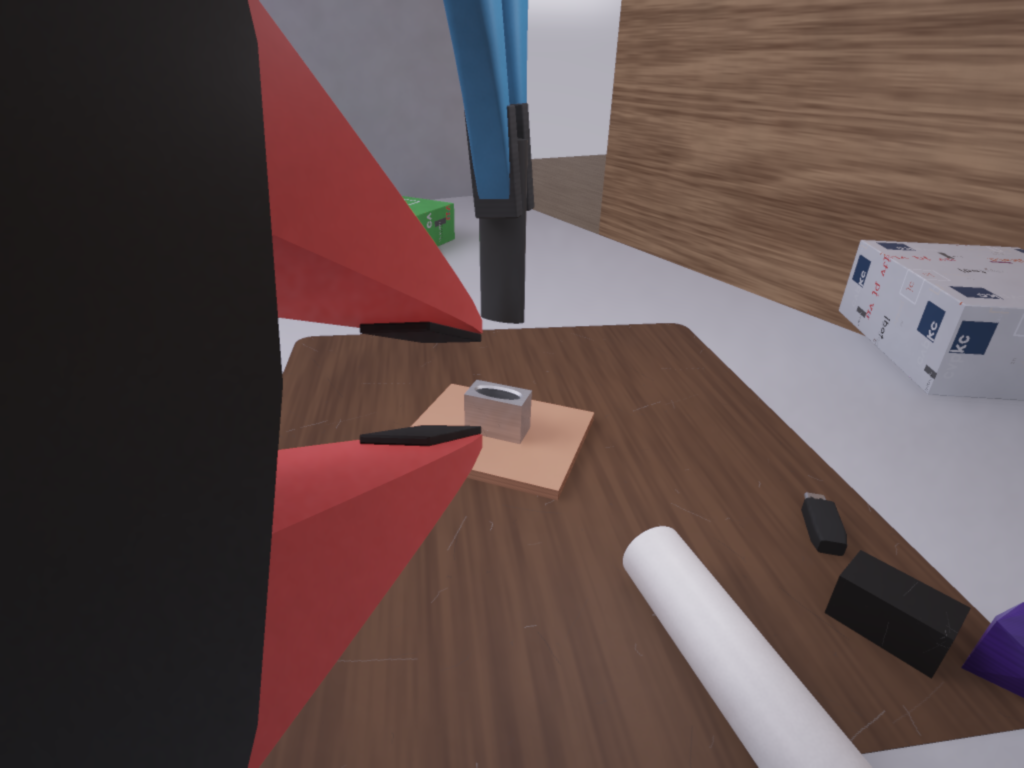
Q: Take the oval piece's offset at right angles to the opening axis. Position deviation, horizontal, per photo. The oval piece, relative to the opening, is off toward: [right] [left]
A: Right
